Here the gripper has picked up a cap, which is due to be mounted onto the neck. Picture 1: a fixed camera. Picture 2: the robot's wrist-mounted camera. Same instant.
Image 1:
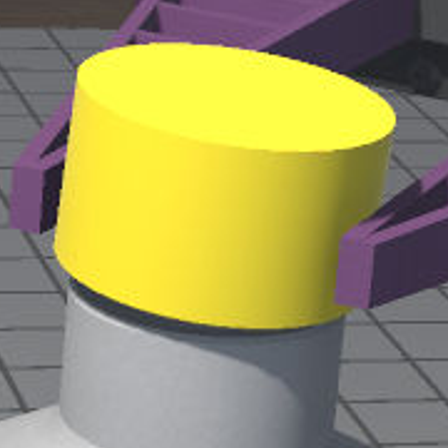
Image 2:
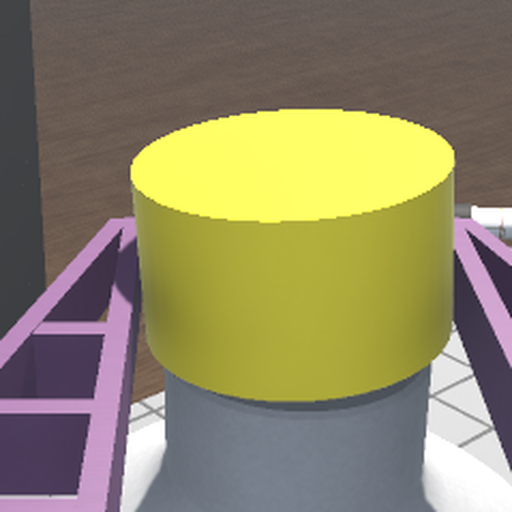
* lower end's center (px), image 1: (210, 267)
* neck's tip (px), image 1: (208, 288)
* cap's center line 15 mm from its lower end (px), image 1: (229, 141)
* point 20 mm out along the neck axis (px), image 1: (223, 118)
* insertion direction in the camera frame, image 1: [-0.08, 0.96, 0.27]
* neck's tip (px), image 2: (297, 344)
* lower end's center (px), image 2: (297, 324)
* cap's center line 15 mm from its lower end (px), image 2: (292, 204)
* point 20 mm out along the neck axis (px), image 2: (302, 184)
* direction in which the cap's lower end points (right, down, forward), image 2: [0.07, 0.92, 0.39]
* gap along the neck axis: 2.6 mm
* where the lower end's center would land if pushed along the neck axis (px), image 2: (297, 344)
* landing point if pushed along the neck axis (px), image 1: (208, 289)

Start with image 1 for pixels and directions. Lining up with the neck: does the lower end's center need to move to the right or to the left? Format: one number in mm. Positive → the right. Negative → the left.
0.0
